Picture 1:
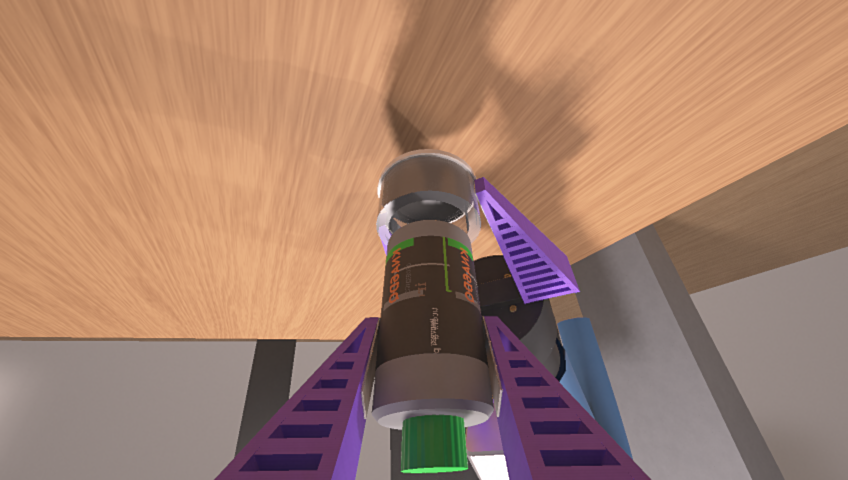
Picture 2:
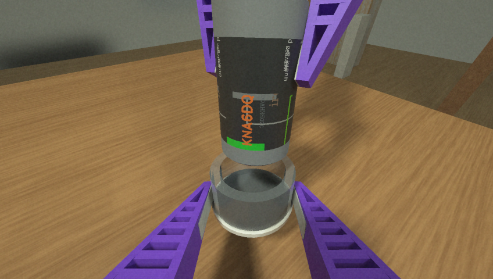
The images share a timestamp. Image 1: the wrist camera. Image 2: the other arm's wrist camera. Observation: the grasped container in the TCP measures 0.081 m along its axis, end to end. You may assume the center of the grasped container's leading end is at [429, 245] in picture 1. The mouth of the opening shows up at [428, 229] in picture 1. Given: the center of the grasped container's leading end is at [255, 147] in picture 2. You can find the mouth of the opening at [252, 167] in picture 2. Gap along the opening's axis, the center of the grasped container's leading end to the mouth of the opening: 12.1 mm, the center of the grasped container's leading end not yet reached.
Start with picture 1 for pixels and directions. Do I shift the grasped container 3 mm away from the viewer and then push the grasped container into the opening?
Not yet. Tilt the grasped container's tail end 2° away from the viewer, pivoting on its leading end. Then make that move, and slide it straight in.
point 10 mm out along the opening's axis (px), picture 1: [429, 245]
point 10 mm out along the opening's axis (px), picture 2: [252, 153]
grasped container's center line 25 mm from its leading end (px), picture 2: [256, 106]
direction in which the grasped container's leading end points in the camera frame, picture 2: [-0.03, 0.88, 0.48]
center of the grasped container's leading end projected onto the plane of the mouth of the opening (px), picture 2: [254, 164]
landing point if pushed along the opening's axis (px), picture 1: [428, 225]

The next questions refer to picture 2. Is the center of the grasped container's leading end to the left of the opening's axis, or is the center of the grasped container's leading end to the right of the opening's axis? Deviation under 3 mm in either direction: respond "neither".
neither

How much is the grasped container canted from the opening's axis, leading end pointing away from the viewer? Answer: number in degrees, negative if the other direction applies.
-2
